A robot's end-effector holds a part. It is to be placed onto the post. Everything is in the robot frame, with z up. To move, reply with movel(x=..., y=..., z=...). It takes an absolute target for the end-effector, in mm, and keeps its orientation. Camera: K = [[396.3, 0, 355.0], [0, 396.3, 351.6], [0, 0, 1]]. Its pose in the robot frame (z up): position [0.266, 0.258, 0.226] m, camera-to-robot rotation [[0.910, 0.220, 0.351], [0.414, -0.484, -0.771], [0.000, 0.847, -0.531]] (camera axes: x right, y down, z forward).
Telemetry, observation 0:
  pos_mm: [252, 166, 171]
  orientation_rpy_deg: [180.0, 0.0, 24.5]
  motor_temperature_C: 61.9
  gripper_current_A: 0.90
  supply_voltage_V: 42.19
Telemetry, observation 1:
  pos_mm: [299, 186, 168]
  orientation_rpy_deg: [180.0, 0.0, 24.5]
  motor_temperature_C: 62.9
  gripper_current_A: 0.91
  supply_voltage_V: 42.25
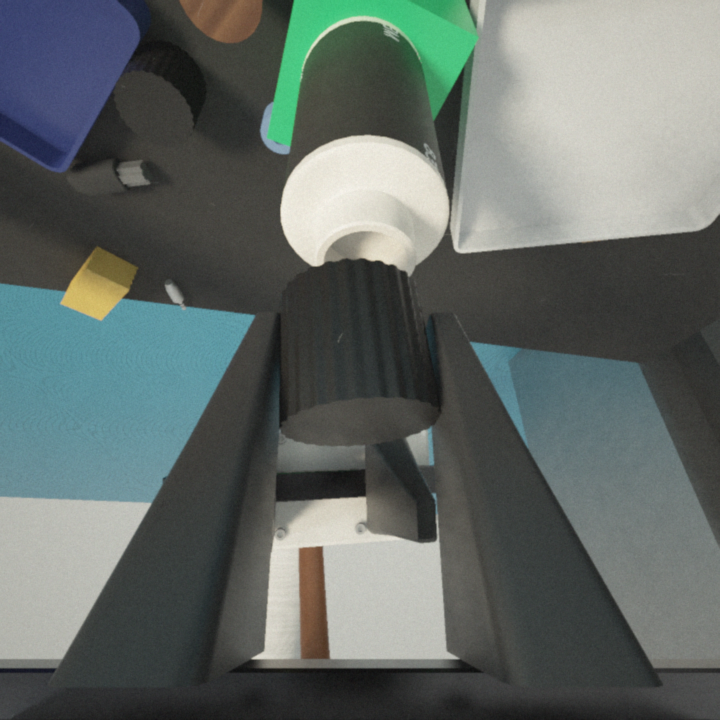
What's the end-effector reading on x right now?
299
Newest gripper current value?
0.91 A
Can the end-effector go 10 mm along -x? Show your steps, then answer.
Now at [299, 186, 168]
Move by [-10, 0, 0]
x: 299 - 10 = 289
y: 186 + 0 = 186
z: 168 + 0 = 168
=> movel(x=289, y=186, z=168)
